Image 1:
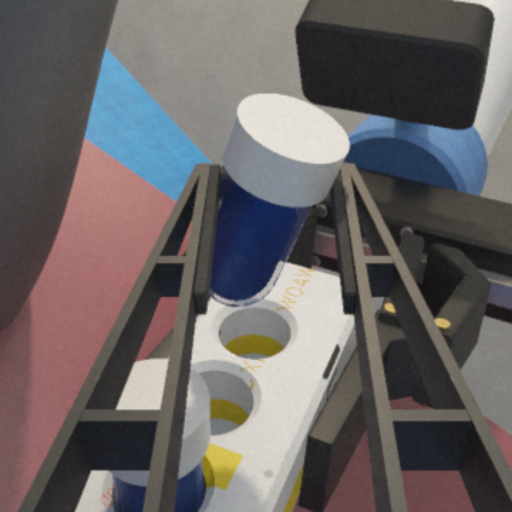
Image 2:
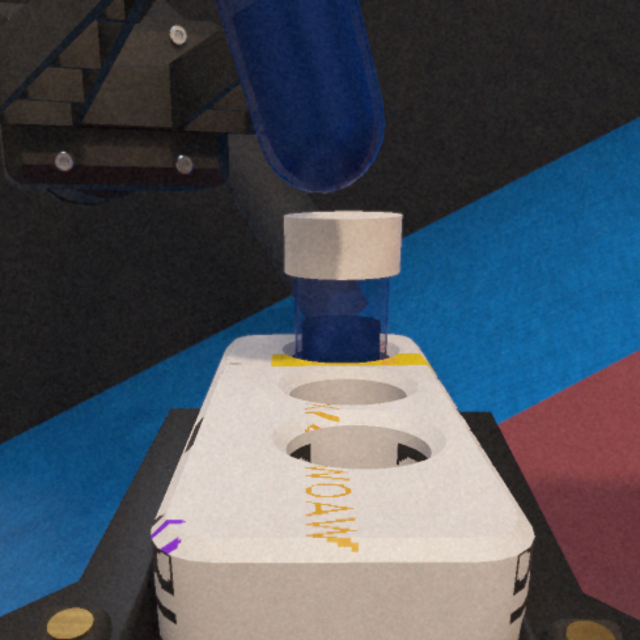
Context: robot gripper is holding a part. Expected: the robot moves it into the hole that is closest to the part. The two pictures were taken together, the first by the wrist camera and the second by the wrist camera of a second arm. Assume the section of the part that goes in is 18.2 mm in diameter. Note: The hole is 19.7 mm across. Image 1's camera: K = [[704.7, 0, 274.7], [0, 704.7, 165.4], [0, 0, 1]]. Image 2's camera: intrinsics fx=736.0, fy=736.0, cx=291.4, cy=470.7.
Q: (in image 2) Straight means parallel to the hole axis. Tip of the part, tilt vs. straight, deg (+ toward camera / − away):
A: -3°
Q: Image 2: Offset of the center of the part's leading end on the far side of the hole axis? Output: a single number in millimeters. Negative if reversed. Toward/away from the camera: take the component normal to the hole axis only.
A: -3.1
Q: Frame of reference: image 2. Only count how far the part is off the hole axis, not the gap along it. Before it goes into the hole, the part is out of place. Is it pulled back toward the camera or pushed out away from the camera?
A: Pulled back
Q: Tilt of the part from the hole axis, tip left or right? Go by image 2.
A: Right
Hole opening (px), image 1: (212, 396)
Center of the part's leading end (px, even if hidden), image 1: (226, 292)
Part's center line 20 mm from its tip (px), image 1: (253, 225)
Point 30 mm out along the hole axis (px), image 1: (211, 300)
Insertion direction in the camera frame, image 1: [-0.03, 0.86, 0.51]
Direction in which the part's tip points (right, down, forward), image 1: [-0.32, 0.78, 0.54]
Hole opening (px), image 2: (348, 384)
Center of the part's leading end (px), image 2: (337, 188)
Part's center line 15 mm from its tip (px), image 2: (308, 78)
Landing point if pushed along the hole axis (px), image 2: (335, 389)
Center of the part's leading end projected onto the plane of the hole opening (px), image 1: (226, 390)
